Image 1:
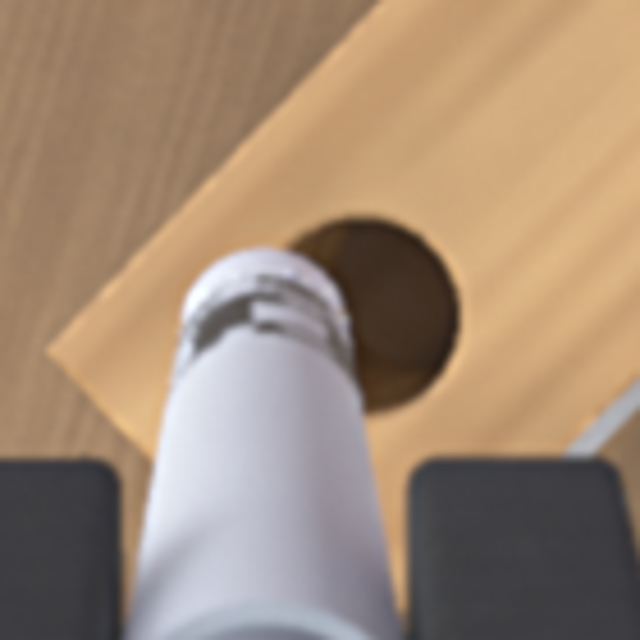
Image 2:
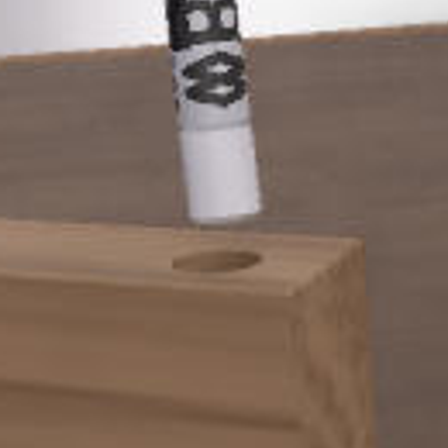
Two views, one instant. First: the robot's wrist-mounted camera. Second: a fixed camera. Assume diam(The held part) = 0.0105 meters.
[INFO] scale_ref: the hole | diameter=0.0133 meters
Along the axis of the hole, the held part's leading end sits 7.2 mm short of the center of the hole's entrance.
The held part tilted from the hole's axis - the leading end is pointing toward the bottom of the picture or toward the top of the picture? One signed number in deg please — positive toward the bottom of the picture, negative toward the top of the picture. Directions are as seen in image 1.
-1
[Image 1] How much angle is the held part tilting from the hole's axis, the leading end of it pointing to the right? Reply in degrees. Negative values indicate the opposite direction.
-11
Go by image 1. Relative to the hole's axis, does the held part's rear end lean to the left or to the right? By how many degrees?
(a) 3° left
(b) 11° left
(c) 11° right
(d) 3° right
c
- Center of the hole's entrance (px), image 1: (361, 316)
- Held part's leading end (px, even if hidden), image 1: (264, 329)
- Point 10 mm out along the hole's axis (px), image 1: (336, 331)
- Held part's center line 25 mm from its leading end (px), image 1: (264, 379)
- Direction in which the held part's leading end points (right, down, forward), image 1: [0.02, -0.18, 0.98]
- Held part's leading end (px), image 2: (226, 220)
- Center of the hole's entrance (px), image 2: (216, 259)
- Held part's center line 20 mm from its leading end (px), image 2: (210, 85)
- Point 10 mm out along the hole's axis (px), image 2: (211, 195)
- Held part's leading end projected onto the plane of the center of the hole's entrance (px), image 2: (229, 268)
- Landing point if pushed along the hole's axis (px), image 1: (284, 318)
